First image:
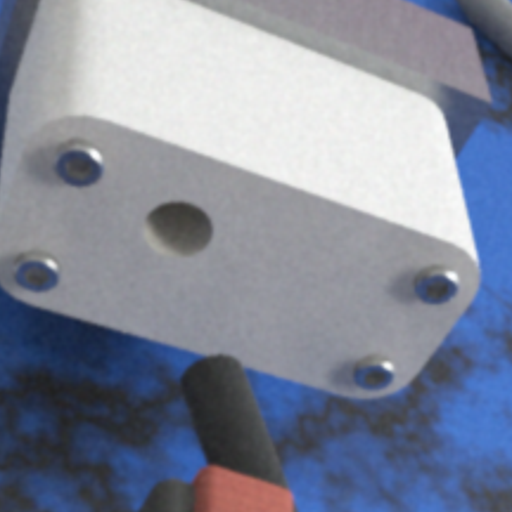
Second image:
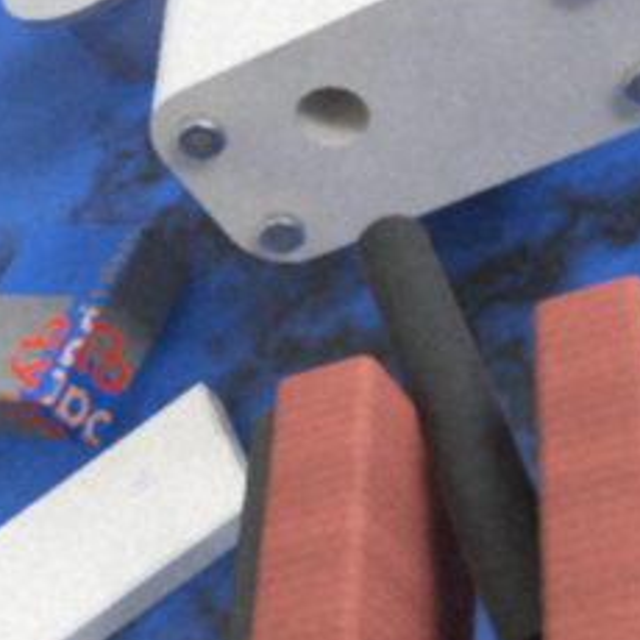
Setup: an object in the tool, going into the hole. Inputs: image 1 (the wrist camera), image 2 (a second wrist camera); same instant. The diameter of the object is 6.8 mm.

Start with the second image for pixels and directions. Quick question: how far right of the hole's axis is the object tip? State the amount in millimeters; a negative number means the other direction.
5.6
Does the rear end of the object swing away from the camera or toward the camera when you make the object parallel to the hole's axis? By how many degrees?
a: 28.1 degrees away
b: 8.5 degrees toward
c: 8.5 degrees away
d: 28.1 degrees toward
c
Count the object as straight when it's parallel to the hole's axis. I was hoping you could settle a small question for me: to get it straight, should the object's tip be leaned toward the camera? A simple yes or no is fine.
Yes
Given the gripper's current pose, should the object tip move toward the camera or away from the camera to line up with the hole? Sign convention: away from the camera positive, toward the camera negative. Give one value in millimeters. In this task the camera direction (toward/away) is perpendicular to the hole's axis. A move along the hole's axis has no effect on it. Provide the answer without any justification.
-0.4
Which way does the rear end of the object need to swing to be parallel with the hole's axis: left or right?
Left
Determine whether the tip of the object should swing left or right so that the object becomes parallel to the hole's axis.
Right
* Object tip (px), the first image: (211, 377)
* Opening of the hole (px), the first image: (178, 230)
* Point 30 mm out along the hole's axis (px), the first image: (180, 434)
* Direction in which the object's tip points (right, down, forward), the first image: [-0.30, -0.81, 0.51]
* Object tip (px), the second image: (391, 245)
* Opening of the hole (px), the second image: (332, 116)
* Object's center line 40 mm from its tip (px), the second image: (516, 563)
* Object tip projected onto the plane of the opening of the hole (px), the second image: (388, 120)
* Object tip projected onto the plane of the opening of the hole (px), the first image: (207, 263)
